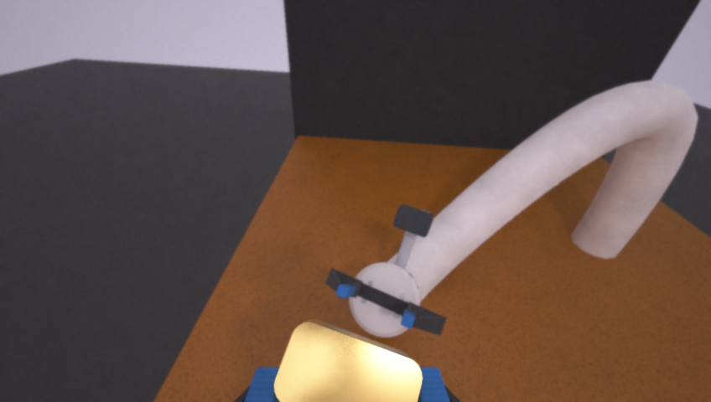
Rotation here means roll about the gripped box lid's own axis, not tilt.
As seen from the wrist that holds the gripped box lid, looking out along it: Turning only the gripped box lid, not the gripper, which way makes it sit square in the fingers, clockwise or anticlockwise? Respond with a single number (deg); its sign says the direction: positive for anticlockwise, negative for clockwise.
19
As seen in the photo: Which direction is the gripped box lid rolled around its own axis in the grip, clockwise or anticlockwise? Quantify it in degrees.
19° clockwise
